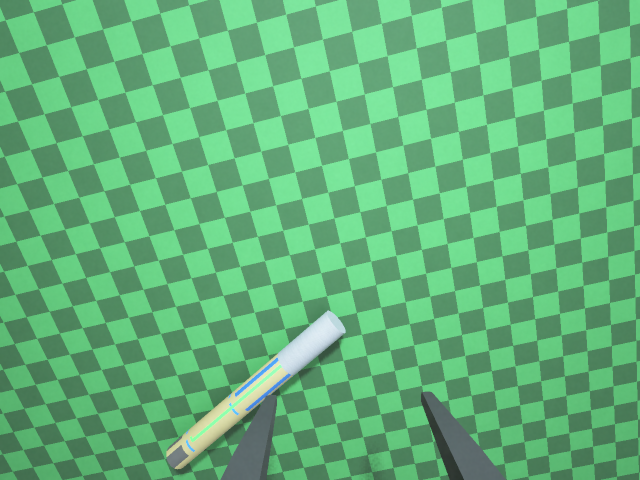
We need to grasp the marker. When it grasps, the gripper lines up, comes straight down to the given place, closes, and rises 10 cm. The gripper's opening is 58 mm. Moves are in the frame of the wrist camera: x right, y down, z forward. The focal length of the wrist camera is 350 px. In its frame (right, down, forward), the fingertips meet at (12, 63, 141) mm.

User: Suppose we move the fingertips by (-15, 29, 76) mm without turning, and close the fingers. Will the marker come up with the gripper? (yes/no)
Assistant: no
